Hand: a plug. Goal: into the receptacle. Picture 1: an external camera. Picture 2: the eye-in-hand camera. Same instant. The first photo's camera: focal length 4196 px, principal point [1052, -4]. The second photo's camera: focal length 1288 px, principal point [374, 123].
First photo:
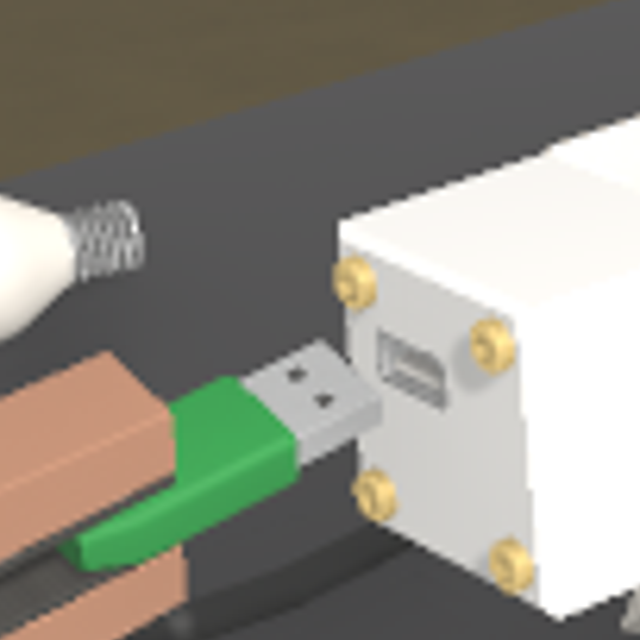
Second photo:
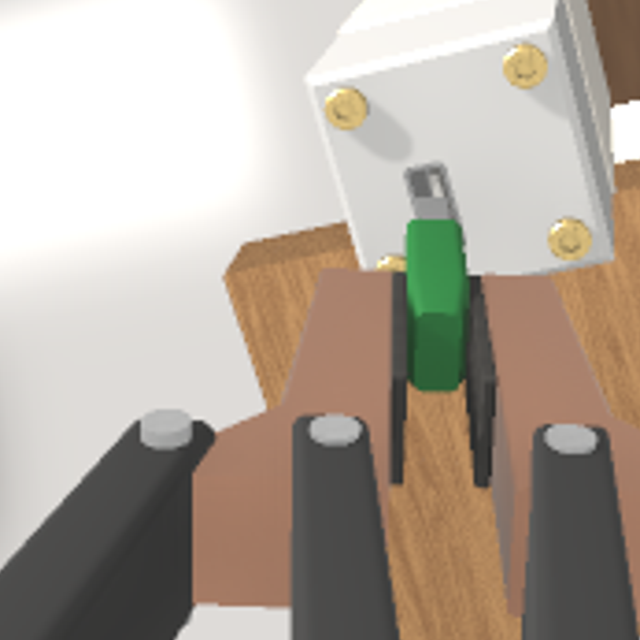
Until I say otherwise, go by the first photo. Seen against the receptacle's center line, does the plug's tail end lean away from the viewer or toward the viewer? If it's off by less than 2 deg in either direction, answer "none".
away

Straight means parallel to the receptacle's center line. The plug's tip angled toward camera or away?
toward

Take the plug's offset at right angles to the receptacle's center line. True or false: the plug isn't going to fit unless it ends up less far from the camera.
True

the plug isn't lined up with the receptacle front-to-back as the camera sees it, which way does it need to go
forward, toward the camera

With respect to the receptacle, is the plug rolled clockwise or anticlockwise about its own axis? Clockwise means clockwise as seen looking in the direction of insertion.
clockwise

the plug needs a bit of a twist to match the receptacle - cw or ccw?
ccw

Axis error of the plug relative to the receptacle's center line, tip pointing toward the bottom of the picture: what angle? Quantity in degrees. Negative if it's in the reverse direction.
-7

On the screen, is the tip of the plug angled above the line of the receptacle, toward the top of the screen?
Yes
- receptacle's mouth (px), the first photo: [411, 370]
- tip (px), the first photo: [352, 380]
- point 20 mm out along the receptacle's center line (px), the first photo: [262, 423]
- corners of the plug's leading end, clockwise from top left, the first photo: [321, 338], [383, 394], [384, 423], [322, 367]
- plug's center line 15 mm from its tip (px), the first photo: [242, 437]
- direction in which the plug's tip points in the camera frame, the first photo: [0.73, -0.37, 0.57]
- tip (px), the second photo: [430, 236]
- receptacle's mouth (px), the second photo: [435, 208]
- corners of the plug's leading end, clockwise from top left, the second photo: [416, 196], [447, 197], [443, 275], [413, 274]
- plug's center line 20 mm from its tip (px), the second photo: [433, 289]
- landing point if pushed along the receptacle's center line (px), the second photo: [435, 219]
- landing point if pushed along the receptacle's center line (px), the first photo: [402, 362]

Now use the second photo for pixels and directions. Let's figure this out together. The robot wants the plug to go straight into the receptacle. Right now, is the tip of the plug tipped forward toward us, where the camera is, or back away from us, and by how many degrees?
Back away from us, 4 degrees.
